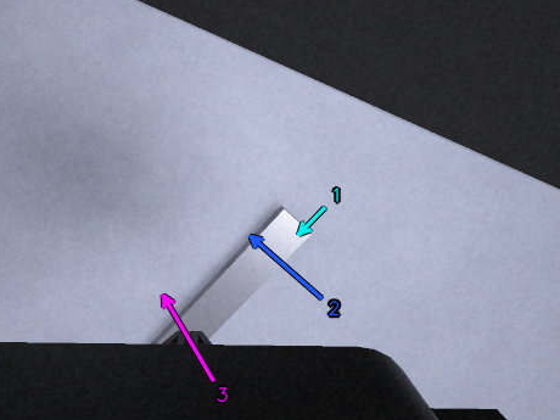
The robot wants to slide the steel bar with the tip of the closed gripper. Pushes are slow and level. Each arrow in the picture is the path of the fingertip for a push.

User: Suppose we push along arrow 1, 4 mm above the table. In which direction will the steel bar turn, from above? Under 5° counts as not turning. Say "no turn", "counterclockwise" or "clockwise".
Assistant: no turn
